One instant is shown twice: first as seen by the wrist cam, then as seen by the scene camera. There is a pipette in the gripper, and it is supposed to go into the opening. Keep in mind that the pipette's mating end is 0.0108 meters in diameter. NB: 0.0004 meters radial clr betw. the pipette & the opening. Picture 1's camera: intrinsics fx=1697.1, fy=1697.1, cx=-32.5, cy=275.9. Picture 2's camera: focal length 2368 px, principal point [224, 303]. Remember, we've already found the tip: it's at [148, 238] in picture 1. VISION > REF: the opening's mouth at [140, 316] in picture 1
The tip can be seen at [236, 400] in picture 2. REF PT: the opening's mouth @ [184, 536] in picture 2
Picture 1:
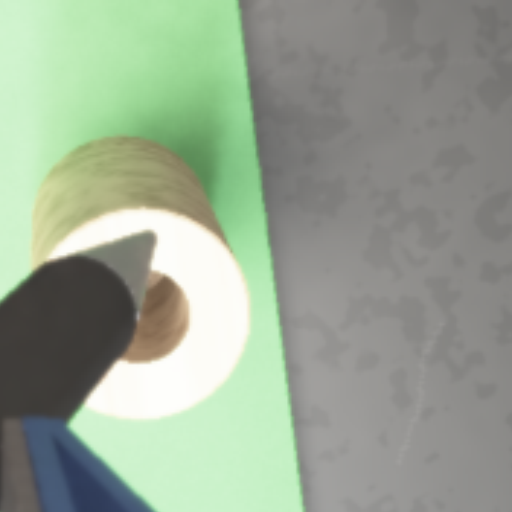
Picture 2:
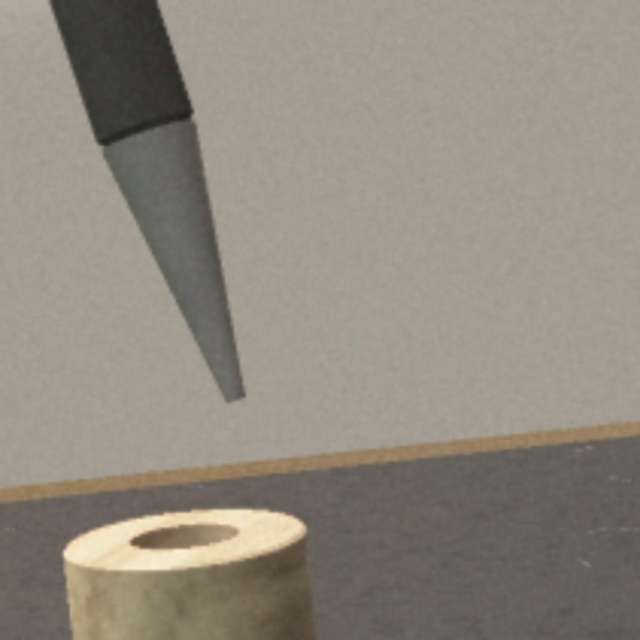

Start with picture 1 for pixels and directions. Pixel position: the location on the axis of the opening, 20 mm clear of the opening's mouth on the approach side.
[152, 370]

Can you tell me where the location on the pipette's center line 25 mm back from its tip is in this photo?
[92, 297]

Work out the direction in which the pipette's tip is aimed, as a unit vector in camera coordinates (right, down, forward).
[0.31, -0.24, 0.92]

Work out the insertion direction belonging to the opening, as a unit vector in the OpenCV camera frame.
[0.04, -0.26, 0.97]

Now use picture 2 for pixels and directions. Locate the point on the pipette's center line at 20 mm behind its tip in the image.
[177, 224]

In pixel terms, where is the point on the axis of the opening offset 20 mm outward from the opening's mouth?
[165, 346]

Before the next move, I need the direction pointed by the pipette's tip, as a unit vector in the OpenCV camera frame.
[0.32, 0.95, -0.04]

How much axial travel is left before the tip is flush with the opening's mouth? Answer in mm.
12.1 mm

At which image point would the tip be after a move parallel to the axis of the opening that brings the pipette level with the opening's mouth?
[246, 510]

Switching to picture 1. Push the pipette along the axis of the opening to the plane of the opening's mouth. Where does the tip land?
[141, 213]

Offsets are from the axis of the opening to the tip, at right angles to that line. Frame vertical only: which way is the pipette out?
Toward the top

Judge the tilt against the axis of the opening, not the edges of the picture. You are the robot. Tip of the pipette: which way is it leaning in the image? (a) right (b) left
a

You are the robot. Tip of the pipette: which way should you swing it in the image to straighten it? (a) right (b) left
b
